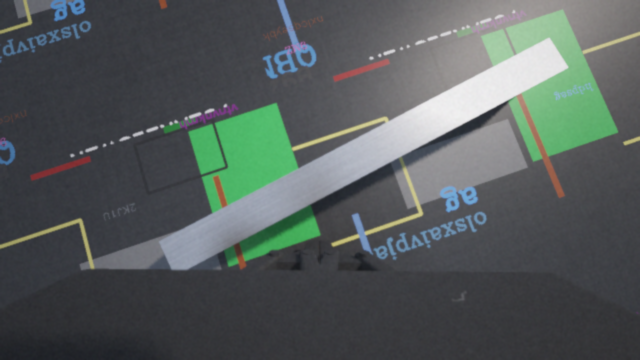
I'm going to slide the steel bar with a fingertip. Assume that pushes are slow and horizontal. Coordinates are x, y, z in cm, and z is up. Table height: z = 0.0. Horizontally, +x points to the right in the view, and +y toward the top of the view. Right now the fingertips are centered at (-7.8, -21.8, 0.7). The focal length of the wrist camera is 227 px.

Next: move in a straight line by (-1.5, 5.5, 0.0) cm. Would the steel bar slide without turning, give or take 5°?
No.

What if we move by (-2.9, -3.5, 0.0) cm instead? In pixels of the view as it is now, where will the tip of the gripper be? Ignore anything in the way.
(265, 322)

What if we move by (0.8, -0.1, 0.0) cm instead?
(333, 256)

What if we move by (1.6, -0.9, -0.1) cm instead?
(347, 270)
